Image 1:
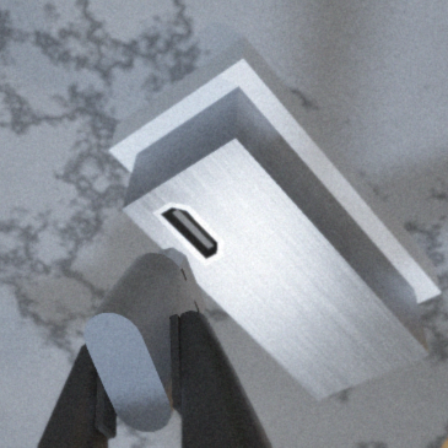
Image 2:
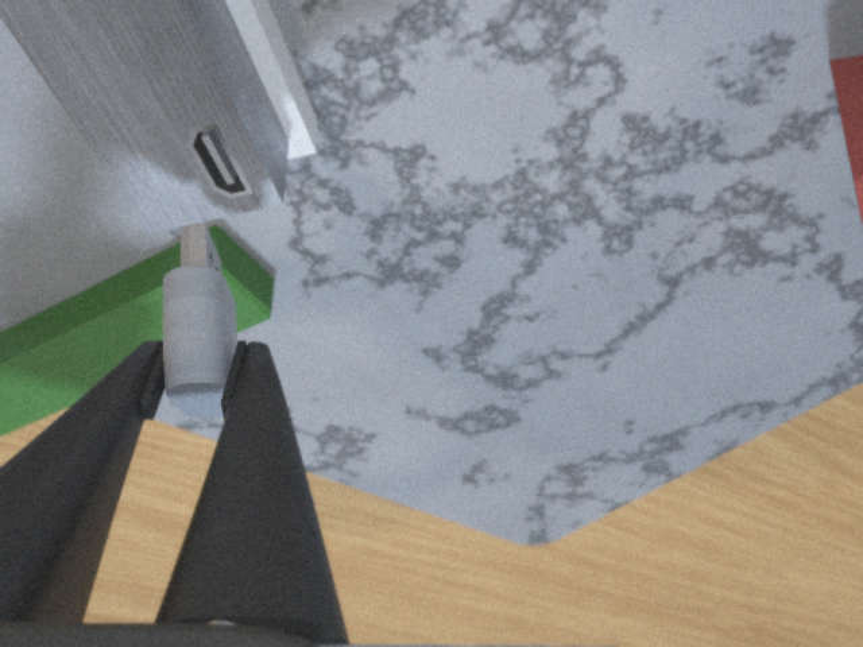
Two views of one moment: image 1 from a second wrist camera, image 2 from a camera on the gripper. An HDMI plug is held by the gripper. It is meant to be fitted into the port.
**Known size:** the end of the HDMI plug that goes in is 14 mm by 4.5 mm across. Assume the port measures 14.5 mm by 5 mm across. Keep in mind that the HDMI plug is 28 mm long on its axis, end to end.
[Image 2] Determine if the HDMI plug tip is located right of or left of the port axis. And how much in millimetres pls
0.5 mm left

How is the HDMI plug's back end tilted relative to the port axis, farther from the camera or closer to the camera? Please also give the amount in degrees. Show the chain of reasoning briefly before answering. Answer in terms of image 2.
If it were straight, the HDMI plug would be seen about 45° from end-on
It's seen about 62° from end-on
Its back end leans 62 - 45 = 17° farther from the camera, so its tip points closer to the camera
=> 17° farther

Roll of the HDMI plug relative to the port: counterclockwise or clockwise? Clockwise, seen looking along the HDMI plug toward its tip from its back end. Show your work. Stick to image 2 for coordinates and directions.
Across its tip, its midline runs from (186, 244) to (213, 242)
Matched to the port, that would run from (188, 245) to (212, 240)
So it's rolled about 15° clockwise
=> Clockwise

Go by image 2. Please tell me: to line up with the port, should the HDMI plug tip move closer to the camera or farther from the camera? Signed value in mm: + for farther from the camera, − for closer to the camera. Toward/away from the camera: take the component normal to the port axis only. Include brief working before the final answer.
Image 2: tip at (200, 243), port at (217, 163)
Image 1: tip at (185, 282), port at (192, 231)
Let g be the gap along the axis, d the offset away from image 2's camera, and s the offset to the right in image 2
s ≈ -0.5 mm
In image 2 it looks 13.8 mm out along the axis: 0.64 g + 0.77 d = 13.8
In image 1 it looks 8.9 mm out along the axis: 0.64 g - 0.75 d + 0.16 s = 8.9
Solving: g = 17.7 mm, d = 3.2 mm
=> -3.2

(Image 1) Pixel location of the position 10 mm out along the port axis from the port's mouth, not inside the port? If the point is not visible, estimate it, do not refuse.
(188, 266)

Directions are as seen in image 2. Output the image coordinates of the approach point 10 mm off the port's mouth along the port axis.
(211, 200)

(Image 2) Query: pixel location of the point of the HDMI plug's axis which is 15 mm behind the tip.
(201, 324)

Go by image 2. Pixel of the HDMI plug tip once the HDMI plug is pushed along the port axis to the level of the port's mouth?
(212, 176)

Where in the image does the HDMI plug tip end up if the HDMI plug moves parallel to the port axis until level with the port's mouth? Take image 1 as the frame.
(193, 219)
